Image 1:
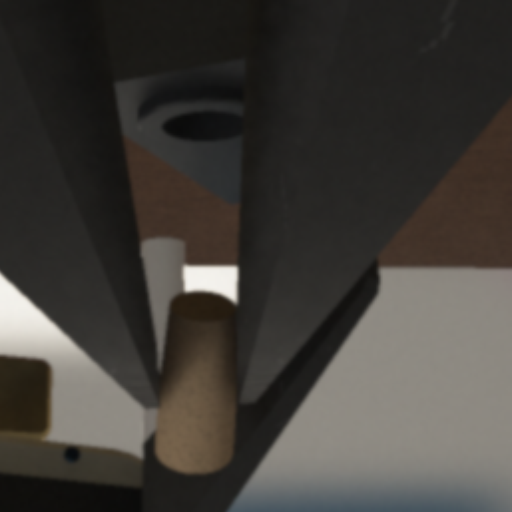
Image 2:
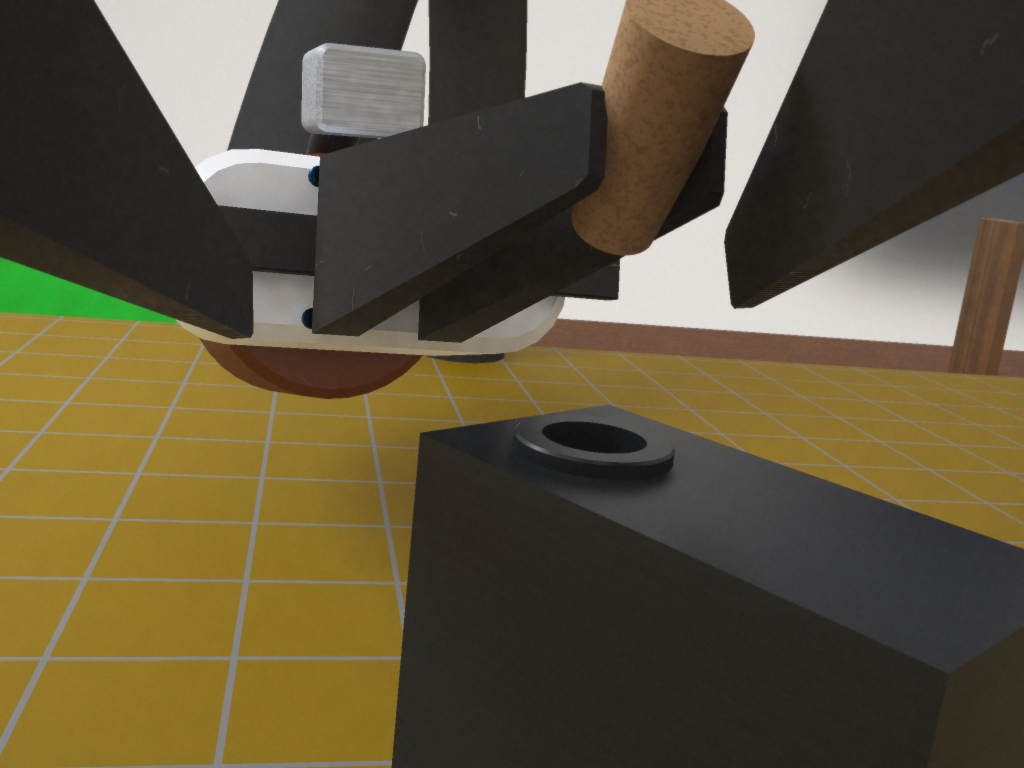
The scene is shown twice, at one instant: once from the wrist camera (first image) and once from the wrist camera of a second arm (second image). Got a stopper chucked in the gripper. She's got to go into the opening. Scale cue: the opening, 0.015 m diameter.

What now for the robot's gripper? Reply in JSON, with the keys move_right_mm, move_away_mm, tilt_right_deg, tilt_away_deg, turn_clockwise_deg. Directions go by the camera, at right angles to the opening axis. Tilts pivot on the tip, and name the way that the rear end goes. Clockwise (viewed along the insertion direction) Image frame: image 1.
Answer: {"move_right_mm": 1.4, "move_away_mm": -0.1, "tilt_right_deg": 5, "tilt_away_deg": -35, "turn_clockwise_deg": 0}
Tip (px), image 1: (203, 305)
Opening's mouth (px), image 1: (206, 127)
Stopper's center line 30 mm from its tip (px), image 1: (194, 446)
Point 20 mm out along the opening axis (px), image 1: (209, 247)
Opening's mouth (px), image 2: (594, 436)
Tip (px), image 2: (612, 226)
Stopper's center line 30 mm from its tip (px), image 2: (689, 22)
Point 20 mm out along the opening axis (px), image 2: (612, 297)
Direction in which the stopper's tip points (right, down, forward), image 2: [-0.21, 0.64, 0.73]
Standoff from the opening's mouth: 29.6 mm
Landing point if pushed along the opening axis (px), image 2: (586, 437)
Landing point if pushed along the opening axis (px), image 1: (198, 127)
